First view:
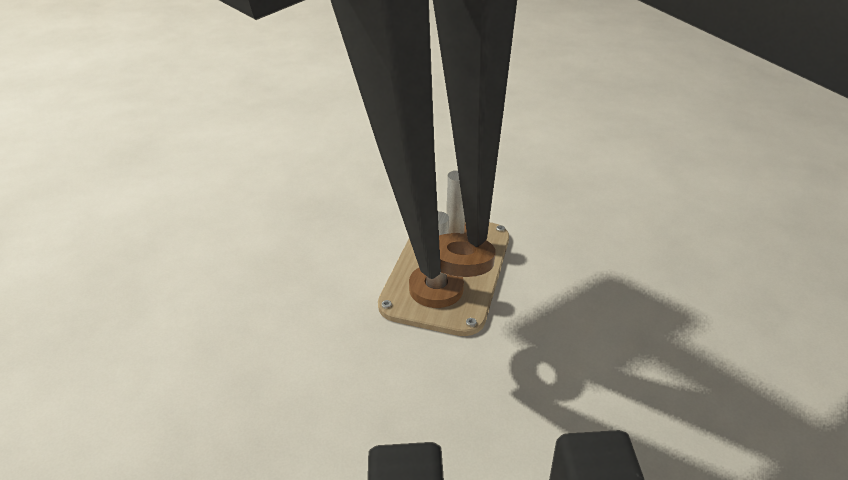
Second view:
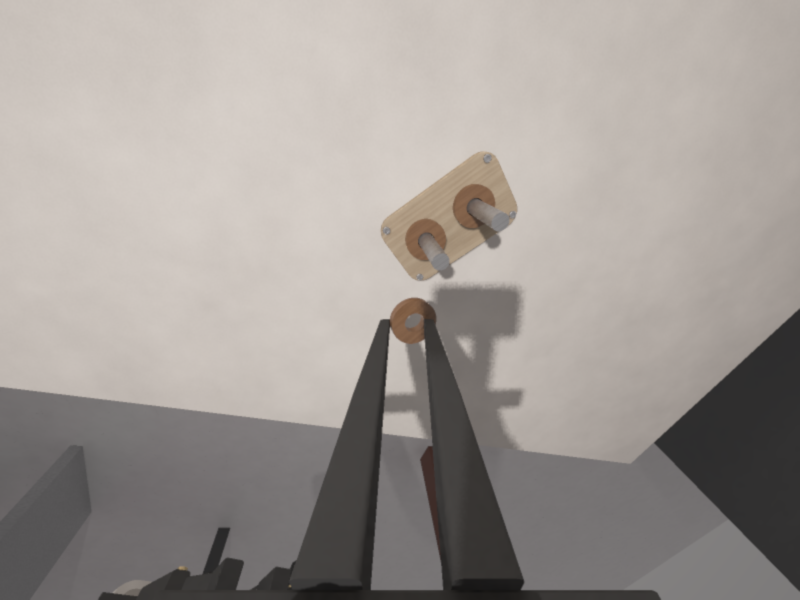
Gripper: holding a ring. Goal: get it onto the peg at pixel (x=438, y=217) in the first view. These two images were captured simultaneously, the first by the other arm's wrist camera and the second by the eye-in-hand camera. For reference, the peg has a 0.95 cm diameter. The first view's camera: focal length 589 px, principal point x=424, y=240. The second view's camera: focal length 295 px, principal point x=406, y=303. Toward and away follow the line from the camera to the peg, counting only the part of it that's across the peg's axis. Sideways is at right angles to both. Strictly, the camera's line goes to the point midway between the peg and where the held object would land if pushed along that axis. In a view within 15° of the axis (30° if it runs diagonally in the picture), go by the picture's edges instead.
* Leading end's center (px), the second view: x=411, y=318
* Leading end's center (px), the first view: x=460, y=260

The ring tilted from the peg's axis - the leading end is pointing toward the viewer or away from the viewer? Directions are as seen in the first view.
Toward

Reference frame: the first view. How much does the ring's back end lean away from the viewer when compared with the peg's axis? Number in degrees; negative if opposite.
11
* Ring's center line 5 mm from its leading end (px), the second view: x=414, y=322
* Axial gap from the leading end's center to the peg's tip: 4.4 mm
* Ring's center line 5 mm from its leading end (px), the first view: x=461, y=248
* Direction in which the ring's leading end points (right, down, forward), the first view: [-0.06, 0.89, 0.45]
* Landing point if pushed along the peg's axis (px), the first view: x=459, y=269
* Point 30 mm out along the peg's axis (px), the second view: x=458, y=287
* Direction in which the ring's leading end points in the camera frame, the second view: [-0.31, -0.36, 0.88]
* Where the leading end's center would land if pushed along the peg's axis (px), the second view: x=410, y=314
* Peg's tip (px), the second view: x=440, y=262

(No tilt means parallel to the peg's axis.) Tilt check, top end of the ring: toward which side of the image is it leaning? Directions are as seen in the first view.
Right

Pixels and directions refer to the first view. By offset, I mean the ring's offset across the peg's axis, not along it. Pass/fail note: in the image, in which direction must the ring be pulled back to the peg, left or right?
Left

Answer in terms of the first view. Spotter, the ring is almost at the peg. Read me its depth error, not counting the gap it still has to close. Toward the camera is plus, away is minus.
+33.3 mm
